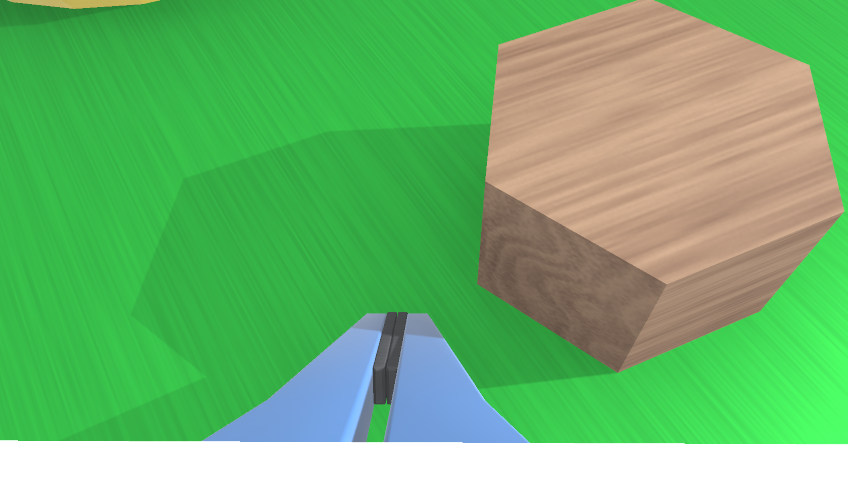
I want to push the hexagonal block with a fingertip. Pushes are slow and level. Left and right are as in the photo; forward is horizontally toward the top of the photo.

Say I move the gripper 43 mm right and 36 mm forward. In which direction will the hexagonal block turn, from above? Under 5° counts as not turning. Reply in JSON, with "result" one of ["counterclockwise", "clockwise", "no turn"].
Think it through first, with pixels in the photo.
The push goes from [397, 326] to [579, 189].
In the photo, it goes mostly right.
The center of mass is at [632, 181]. Projected to the push's height, it's at [618, 219].
The push's line passes above the center of mass.
Pushing right, above the center of mass, turns it clockwise.
Answer: {"result": "clockwise"}
